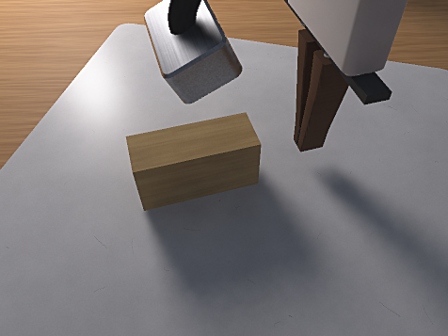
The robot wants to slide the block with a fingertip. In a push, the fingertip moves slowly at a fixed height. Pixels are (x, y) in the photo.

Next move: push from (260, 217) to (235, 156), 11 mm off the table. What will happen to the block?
It slides, and turns counterclockwise by about 35° (seen from above).

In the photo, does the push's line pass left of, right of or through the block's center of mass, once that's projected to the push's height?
Right of it

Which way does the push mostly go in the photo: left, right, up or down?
up
